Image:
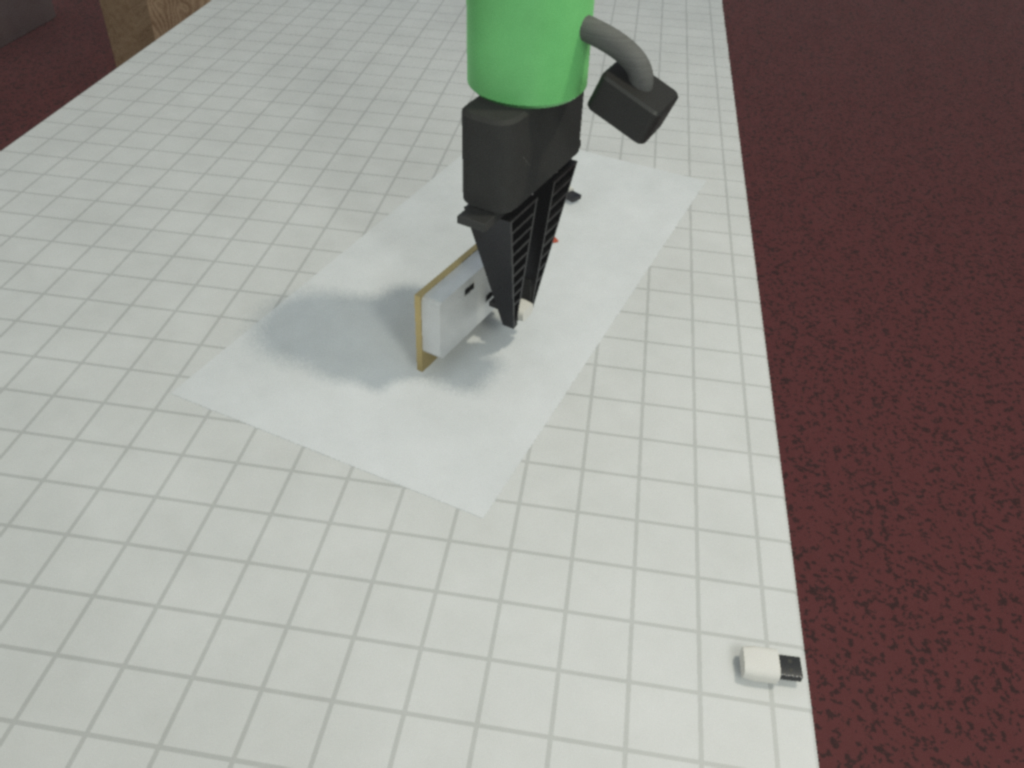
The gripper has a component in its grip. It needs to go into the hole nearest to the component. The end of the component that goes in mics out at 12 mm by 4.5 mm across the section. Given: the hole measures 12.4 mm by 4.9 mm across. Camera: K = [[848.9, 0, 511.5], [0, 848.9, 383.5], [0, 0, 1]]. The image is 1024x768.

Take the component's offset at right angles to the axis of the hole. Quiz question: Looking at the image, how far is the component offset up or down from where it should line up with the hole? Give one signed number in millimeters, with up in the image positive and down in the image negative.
-2.6 mm
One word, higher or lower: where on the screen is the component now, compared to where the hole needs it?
lower
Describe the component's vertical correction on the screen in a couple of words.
Move it up
